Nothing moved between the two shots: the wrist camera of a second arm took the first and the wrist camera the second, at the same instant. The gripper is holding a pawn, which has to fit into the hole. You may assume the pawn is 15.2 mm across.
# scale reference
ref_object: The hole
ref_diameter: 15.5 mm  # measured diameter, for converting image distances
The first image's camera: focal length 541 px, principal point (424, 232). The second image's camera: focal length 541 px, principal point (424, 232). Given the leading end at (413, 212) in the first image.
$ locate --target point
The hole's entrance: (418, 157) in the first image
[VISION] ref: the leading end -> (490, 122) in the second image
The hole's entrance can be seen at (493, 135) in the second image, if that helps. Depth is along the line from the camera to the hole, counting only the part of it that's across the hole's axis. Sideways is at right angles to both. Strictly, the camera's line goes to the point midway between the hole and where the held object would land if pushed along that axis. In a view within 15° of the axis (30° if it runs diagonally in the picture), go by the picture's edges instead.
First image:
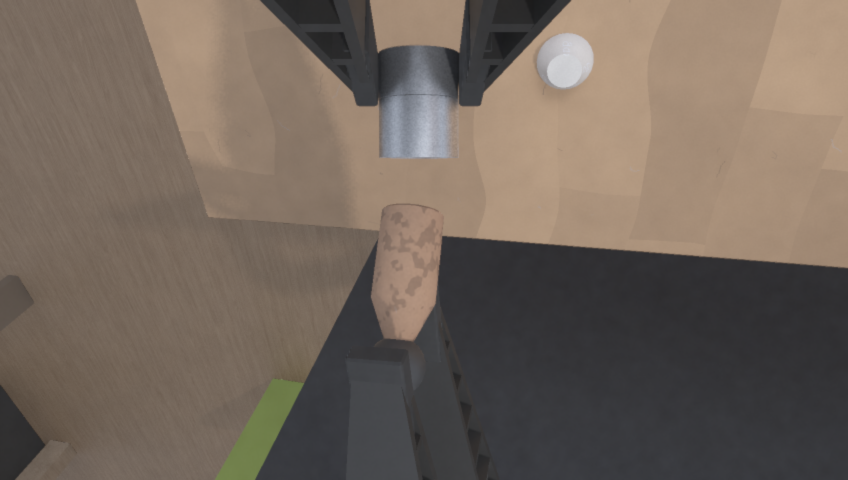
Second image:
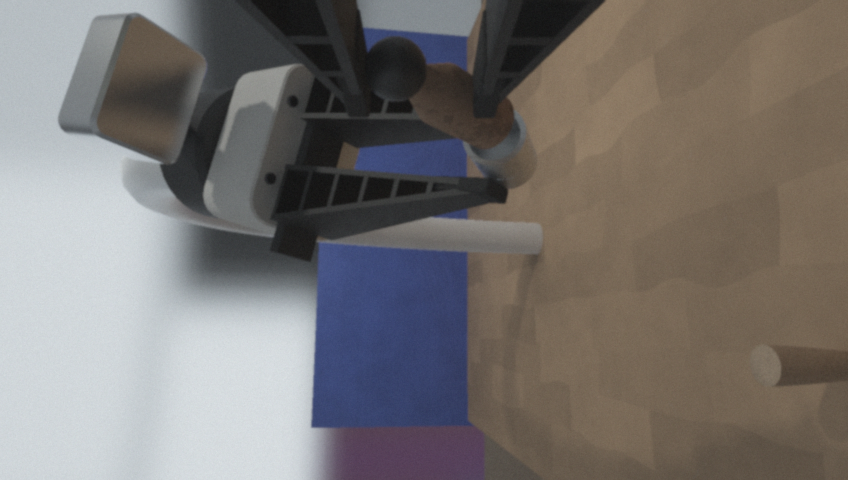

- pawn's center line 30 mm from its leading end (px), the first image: (399, 336)
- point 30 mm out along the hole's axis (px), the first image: (418, 282)
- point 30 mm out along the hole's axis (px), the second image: (467, 87)
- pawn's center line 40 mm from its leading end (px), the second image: (385, 63)
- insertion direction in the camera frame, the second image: [0.33, 0.21, 0.92]
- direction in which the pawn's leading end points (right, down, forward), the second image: [0.65, 0.16, 0.74]
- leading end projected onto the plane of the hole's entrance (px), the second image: (500, 140)
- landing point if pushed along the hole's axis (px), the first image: (412, 157)

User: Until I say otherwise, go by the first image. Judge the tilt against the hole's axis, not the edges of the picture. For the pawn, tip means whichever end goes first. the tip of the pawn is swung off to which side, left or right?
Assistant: right

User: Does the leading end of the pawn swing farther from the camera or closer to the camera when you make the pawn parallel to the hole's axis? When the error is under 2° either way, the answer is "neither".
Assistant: closer

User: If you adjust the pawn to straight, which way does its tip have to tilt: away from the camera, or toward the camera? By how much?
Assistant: Toward the camera, 21 degrees

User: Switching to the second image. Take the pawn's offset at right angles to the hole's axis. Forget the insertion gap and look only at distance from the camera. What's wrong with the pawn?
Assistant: Too close to the camera.

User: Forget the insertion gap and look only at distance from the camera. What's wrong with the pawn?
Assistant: Too close to the camera.
